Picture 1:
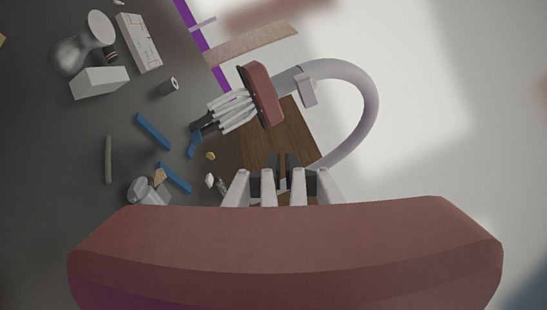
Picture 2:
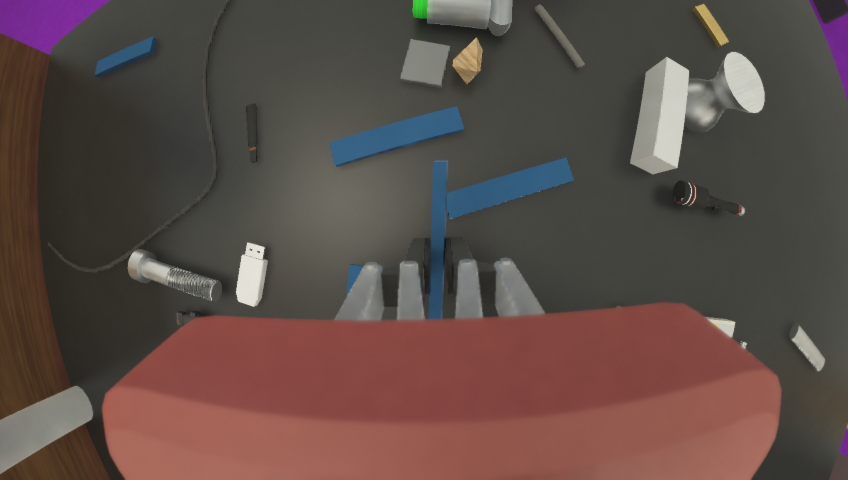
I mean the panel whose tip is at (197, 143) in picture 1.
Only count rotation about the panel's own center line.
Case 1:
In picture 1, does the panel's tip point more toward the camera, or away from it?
toward
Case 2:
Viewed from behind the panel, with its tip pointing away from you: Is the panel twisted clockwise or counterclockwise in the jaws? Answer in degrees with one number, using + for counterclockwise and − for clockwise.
5
